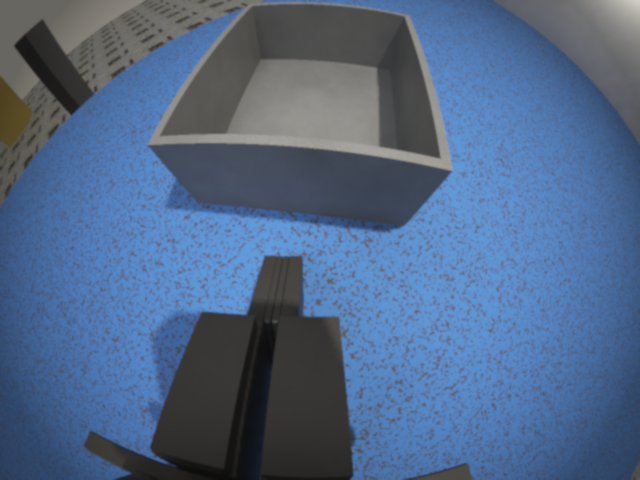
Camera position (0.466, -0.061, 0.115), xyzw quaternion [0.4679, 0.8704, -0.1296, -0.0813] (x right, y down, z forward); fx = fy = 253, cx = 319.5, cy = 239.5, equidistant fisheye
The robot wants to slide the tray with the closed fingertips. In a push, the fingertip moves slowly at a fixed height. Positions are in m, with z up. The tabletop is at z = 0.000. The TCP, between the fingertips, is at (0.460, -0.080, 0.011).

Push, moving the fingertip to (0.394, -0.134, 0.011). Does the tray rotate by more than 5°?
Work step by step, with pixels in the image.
The push goes from (285, 279) to (276, 123).
In the image, it goes mostly up.
The center of mass is at (313, 93). Projected to the push's height, it's at (313, 103).
The push's line passes left of the center of mass.
Pushing up, left of the center of mass, turns it clockwise.
Answer: Yes.
